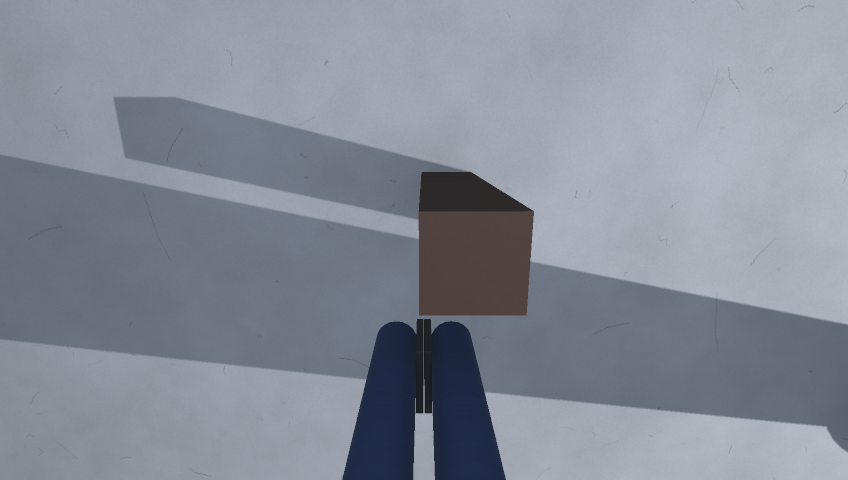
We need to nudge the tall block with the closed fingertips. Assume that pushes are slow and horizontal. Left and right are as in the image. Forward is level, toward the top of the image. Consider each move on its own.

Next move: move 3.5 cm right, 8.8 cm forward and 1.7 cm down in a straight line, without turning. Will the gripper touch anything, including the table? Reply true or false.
true

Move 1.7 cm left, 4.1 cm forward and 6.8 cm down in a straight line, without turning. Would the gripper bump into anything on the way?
Yes.

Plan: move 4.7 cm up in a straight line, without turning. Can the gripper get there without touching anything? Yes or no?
Yes

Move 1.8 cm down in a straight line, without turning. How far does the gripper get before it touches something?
All the way

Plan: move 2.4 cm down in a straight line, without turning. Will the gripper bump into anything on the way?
No
